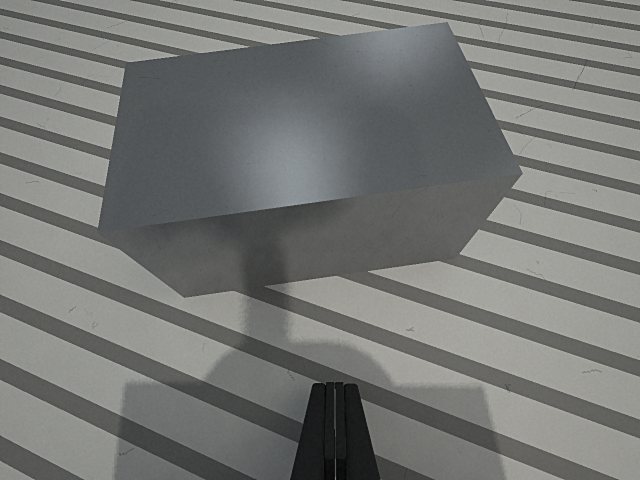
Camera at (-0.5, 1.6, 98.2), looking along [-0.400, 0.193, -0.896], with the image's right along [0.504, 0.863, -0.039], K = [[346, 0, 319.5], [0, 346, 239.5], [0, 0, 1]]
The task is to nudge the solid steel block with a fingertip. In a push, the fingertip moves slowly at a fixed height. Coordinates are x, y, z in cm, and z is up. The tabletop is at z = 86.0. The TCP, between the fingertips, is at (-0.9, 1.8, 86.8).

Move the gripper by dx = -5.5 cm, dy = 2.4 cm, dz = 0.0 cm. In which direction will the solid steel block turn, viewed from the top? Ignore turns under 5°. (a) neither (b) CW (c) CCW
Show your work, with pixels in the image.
The push goes from (334, 394) to (314, 221).
In the image, it goes mostly up.
The center of mass is at (306, 169). Projected to the push's height, it's at (309, 198).
The push's line passes through the center of mass.
Pushing up, through the center of mass, slides it with almost no turn.
Answer: a

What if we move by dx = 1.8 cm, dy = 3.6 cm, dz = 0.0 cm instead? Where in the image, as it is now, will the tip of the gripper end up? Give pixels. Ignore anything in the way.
(469, 384)
